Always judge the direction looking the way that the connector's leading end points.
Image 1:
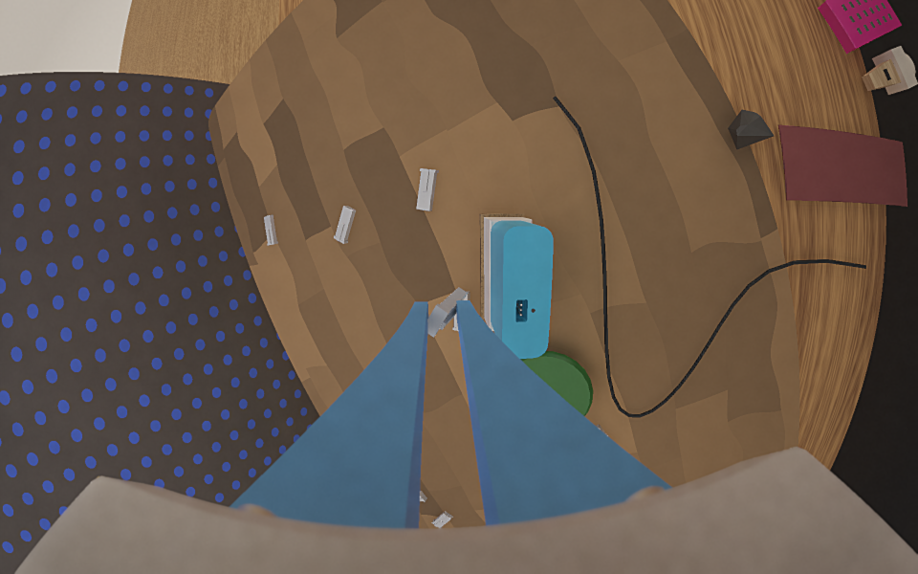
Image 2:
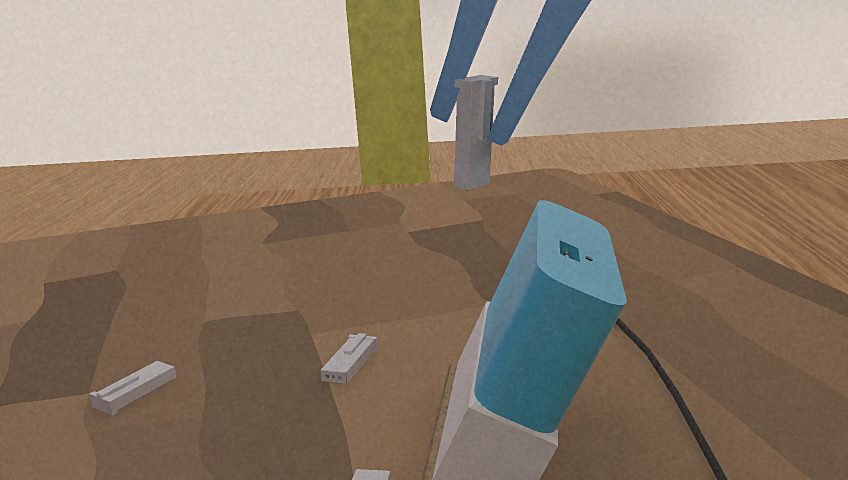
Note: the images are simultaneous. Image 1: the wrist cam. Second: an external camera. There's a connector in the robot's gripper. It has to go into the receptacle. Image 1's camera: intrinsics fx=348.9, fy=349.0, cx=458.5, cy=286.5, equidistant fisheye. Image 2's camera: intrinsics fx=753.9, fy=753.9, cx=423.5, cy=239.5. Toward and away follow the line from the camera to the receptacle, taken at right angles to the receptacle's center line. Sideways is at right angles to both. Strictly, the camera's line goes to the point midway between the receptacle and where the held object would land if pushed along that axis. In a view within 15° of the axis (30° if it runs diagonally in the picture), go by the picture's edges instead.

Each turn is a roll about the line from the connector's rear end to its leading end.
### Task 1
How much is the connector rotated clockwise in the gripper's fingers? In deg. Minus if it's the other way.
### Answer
31

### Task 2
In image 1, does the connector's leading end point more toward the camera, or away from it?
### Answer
Away
